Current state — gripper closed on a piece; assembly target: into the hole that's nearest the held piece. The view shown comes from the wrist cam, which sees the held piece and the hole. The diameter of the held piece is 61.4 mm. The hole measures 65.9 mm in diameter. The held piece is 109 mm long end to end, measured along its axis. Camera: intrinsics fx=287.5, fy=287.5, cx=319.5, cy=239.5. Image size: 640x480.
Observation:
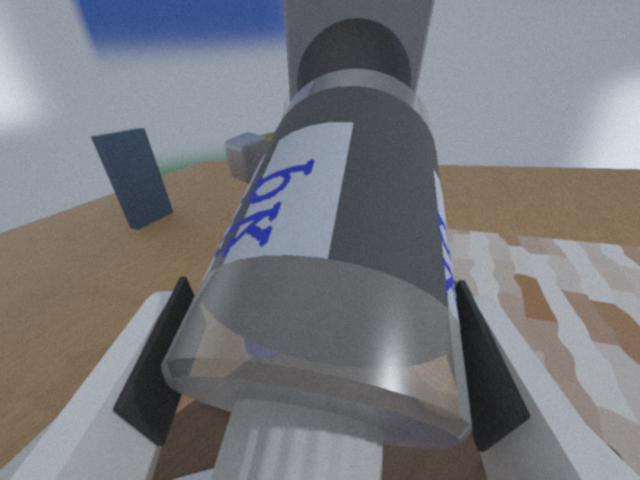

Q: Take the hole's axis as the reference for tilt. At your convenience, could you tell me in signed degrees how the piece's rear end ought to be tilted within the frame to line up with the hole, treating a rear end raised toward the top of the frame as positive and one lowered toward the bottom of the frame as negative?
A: +11°

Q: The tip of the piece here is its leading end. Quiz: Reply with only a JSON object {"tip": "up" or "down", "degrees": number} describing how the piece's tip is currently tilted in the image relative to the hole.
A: {"tip": "up", "degrees": 11}

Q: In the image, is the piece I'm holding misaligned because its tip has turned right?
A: Yes

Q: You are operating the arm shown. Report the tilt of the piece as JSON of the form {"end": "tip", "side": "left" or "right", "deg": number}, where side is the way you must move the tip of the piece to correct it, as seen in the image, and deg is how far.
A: {"end": "tip", "side": "left", "deg": 9}

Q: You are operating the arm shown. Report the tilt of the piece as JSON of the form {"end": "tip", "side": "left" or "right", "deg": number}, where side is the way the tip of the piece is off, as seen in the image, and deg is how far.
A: {"end": "tip", "side": "right", "deg": 9}

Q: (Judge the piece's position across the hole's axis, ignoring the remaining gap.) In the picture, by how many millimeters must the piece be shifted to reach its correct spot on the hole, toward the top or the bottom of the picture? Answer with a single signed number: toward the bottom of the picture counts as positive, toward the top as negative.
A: -5.9 mm

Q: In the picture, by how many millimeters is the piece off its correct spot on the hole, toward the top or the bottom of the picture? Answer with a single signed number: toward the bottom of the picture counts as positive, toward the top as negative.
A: +5.9 mm

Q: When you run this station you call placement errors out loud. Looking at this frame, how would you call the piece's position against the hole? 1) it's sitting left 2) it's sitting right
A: 1

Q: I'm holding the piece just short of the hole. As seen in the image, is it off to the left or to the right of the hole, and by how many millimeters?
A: To the left, 3.8 mm

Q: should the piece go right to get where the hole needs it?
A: yes
